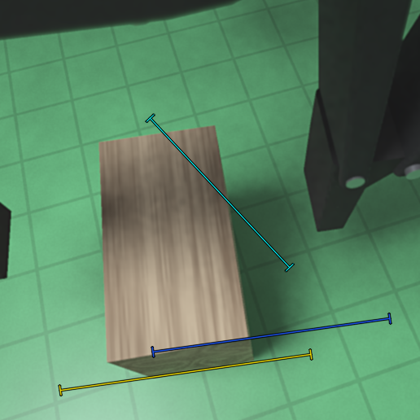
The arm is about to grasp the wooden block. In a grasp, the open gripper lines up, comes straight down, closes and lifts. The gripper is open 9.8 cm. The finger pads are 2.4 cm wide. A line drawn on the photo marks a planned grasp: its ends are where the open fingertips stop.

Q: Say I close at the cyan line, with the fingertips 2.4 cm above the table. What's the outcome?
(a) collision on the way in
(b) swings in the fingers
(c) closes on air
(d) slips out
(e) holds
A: d
